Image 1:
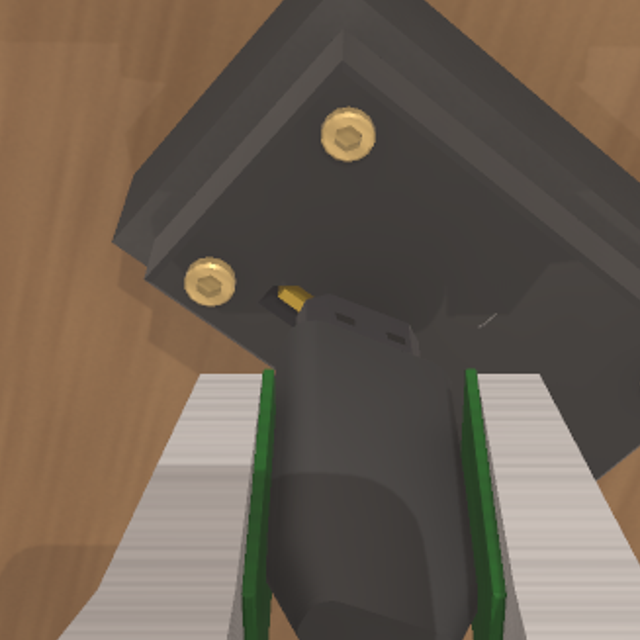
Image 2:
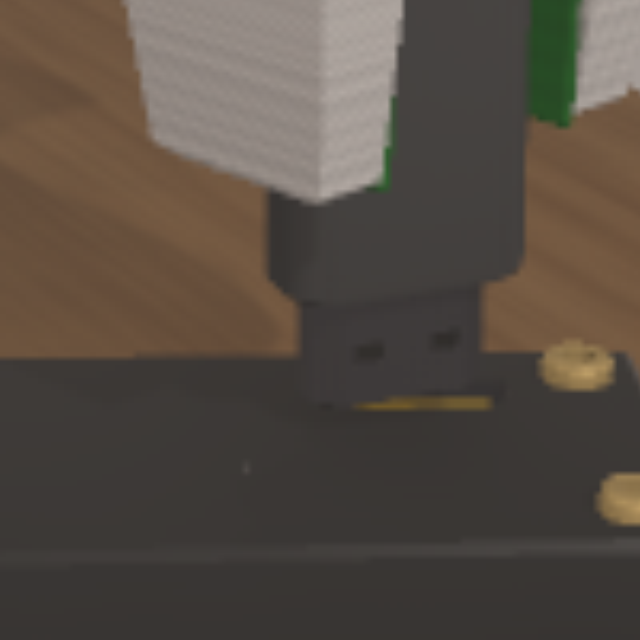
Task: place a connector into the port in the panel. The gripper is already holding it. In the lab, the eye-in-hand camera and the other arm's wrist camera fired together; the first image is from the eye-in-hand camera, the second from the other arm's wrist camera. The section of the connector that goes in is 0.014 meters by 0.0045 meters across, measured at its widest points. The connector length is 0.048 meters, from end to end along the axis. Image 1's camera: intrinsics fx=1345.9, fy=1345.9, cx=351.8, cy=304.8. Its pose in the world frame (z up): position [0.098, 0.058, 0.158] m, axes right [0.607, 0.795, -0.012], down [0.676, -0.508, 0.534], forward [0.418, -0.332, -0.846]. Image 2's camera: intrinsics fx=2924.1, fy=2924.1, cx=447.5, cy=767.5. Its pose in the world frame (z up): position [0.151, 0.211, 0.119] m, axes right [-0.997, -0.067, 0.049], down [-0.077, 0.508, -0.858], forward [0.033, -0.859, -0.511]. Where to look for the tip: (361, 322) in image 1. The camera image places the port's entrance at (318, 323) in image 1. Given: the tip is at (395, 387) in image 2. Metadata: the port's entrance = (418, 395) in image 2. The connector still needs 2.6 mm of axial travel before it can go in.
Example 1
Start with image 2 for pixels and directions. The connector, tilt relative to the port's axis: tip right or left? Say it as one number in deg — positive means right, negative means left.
2
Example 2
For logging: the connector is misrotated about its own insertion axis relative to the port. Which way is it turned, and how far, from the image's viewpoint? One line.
counterclockwise 15 degrees
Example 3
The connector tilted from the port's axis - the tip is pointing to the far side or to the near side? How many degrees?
1° to the far side
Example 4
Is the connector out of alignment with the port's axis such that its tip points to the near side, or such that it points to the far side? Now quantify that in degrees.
1° to the far side
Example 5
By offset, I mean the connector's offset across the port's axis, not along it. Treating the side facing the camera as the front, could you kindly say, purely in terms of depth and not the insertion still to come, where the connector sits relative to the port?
In front of it
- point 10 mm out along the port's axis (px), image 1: (315, 373)
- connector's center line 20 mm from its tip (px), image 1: (366, 434)
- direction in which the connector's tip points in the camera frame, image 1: [-0.02, -0.55, 0.84]
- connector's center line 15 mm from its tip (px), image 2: (395, 197)
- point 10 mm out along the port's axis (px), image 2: (423, 272)
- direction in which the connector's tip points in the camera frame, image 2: [-0.01, 0.85, 0.52]
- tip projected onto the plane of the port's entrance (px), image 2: (393, 420)
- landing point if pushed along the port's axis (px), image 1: (361, 310)
